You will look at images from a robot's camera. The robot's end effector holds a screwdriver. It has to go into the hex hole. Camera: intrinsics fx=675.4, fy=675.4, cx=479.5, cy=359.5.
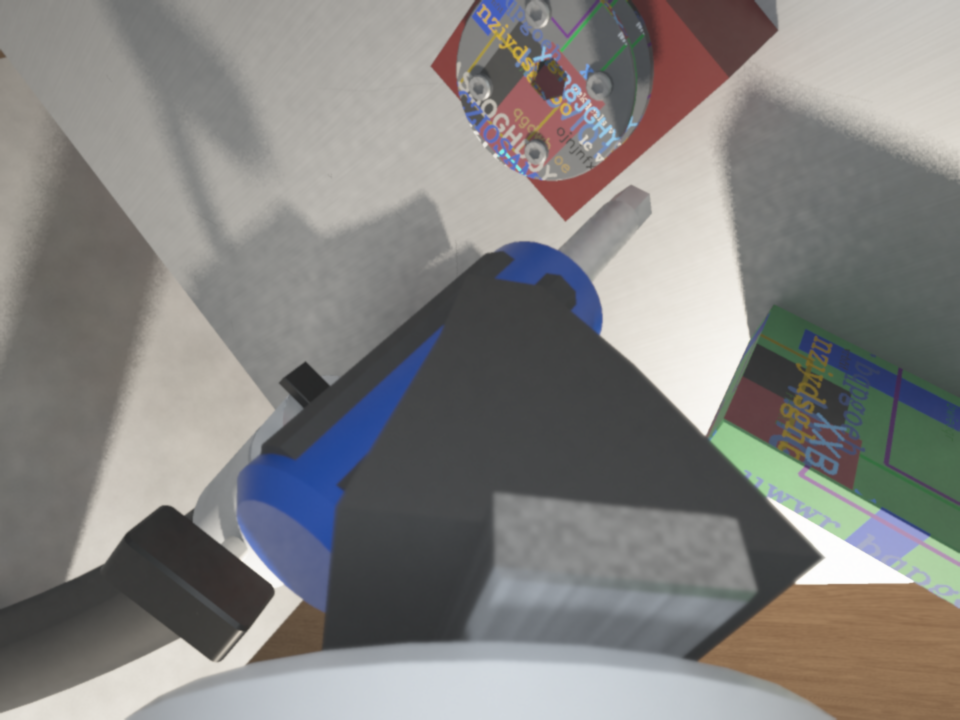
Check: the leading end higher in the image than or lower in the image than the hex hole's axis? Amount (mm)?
21.7 mm lower
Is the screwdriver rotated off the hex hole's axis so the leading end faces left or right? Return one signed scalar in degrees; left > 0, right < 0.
-1
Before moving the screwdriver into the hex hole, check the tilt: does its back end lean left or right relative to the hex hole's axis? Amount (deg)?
1° left
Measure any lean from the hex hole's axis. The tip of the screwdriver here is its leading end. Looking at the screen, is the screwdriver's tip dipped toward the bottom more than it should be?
No
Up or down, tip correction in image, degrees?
Down 2°
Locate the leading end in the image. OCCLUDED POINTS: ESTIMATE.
[634, 203]
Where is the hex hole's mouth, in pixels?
[548, 79]
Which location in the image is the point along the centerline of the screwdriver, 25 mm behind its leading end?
[590, 249]
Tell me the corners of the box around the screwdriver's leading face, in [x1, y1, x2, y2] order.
[619, 187, 650, 218]
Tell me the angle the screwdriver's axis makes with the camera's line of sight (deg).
31
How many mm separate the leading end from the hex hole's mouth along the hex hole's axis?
8.8 mm
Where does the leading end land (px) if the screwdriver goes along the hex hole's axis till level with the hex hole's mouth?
[647, 189]
